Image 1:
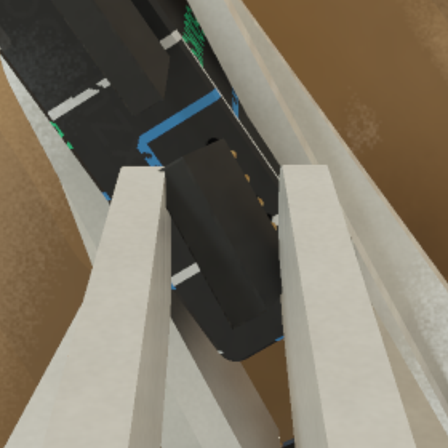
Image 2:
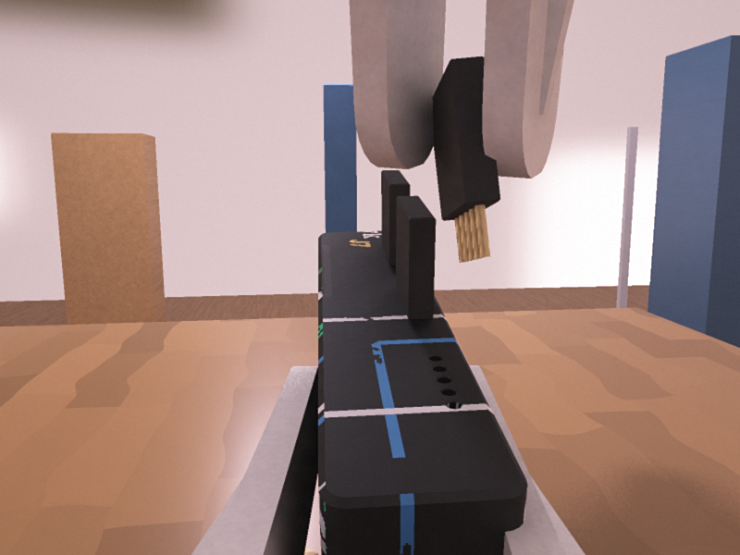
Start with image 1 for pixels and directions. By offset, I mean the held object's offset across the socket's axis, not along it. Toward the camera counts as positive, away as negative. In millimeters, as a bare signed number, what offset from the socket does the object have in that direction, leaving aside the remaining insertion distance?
4.6
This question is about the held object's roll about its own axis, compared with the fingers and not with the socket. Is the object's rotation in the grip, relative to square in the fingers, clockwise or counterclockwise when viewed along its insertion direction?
Counterclockwise
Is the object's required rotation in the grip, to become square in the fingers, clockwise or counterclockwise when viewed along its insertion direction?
Clockwise
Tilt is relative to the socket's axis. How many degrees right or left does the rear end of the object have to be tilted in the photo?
13.6° right.
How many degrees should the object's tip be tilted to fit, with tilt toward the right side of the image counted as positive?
-13.6°
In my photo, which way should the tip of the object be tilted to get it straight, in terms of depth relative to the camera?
Toward the camera
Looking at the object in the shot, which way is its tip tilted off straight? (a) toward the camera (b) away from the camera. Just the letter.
b
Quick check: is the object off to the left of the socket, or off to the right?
It's off to the right.
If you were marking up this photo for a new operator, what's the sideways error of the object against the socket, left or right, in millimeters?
Right, 2.3 mm
